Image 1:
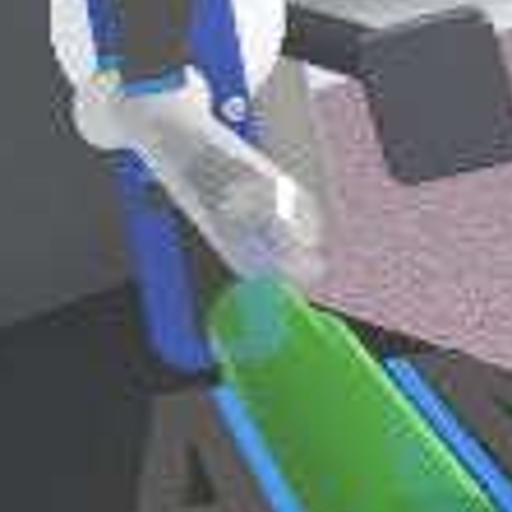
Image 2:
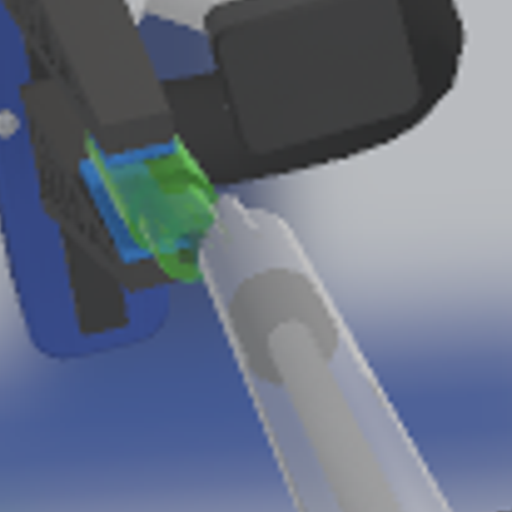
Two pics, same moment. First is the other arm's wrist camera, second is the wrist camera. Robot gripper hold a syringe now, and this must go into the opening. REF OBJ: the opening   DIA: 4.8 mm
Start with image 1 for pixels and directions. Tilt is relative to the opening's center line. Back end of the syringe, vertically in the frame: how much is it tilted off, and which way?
5°, down

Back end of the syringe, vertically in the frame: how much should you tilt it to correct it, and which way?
5°, up

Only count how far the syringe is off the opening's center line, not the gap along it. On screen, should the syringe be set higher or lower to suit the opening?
lower

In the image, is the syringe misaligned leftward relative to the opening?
No

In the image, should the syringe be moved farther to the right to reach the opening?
No

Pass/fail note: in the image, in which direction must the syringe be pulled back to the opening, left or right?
Left
